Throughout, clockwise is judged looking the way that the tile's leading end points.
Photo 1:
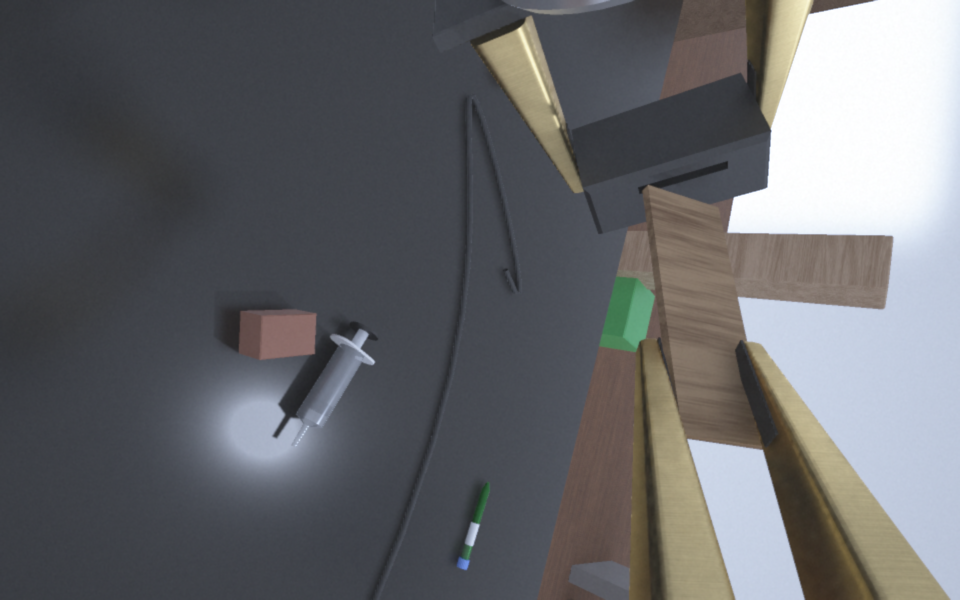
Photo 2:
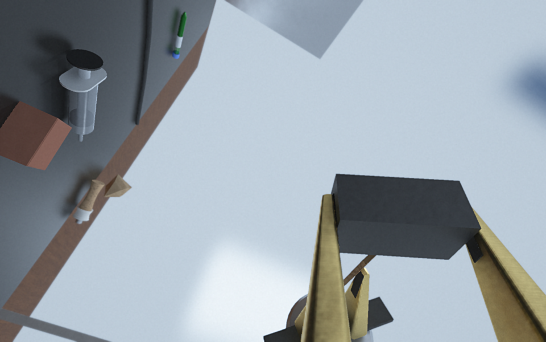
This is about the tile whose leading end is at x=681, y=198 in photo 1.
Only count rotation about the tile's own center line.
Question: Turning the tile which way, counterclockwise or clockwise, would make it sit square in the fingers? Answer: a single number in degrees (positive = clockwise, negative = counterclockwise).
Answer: -22
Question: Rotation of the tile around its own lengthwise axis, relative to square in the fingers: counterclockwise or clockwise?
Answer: clockwise
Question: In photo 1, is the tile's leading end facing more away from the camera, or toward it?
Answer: away
